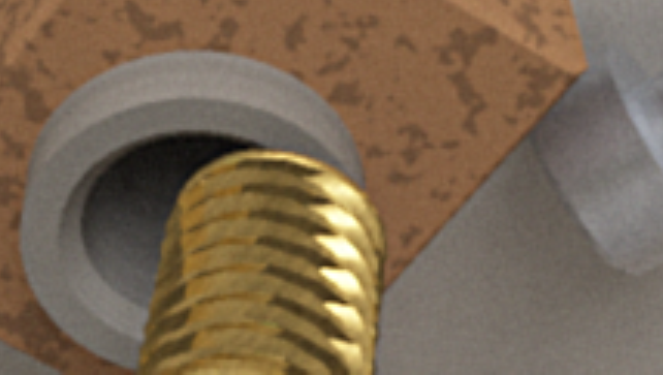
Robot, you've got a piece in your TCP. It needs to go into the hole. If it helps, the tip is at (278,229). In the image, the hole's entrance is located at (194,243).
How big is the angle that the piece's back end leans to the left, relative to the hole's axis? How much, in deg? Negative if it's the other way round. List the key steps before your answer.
Tip at (278,229)
10 mm back along its center line: (265,312)
If it were straight, that would be at (281,307)
The difference has a component of 16.6 px to the left
At about 11.63 px/mm, that's 16.6 / 11.63 = 1.4 mm
Its back end leans asin(1.4 / 10) = 8° that way, so its tip points to the right
=> 8
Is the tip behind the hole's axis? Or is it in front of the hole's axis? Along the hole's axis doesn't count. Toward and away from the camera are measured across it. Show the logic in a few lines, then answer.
Tip at (278,229), hole at (194,243)
Gap along the axis ≈ 1.5 mm
Pushed straight in, it lands at (278,217)
Its miss has a component of 24.6 px toward the viewer
Scale that way ≈ 8.83 px/mm
Offset = 24.6 / 8.83 = 2.8 mm
=> In front
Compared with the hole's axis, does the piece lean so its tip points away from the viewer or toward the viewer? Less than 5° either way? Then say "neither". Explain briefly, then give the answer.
Tip at (278,229)
10 mm back along its center line: (265,312)
If it were straight, that would be at (281,307)
The difference has a component of 5.4 px away from the viewer
At about 9.21 px/mm, that's 5.4 / 9.21 = 0.6 mm
Its back end leans asin(0.6 / 10) = 3° that way, so its tip points toward the viewer
=> neither
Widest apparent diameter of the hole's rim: 230 px
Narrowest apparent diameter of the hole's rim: 184 px
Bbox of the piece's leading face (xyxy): [180, 150, 379, 304]
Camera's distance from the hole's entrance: 20.5 cm
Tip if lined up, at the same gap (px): (194,254)
